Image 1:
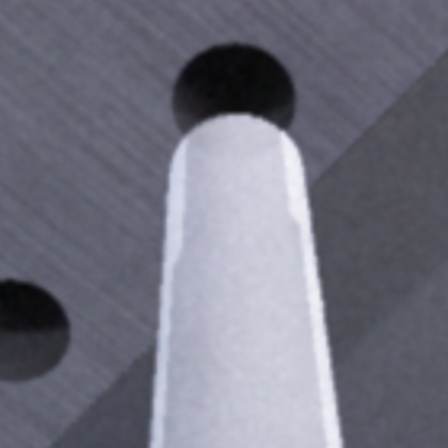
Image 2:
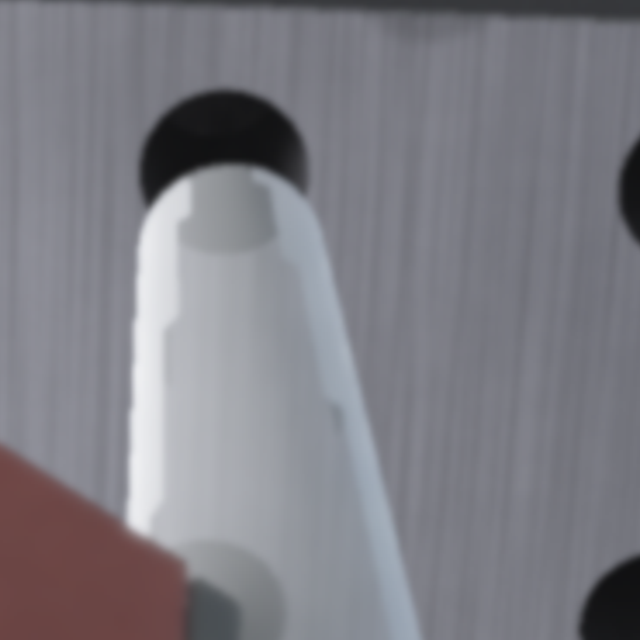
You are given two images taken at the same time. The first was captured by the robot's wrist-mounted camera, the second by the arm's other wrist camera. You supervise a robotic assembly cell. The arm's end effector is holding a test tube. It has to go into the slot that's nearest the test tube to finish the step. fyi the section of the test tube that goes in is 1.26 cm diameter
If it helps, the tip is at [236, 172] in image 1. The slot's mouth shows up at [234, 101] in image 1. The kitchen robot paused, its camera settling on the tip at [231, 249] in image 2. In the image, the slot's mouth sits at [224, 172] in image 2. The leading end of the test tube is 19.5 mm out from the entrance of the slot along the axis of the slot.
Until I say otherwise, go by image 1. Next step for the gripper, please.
It's lined up and straight, so guide it straight in.
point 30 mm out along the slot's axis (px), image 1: [238, 220]
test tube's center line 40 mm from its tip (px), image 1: [243, 398]
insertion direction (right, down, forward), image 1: [-0.02, -0.37, 0.93]
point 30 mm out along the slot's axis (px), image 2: [237, 299]
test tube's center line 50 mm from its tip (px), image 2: [265, 587]
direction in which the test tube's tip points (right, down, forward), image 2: [-0.05, -0.23, 0.97]
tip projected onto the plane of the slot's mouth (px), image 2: [223, 173]
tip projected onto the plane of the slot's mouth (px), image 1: [233, 101]
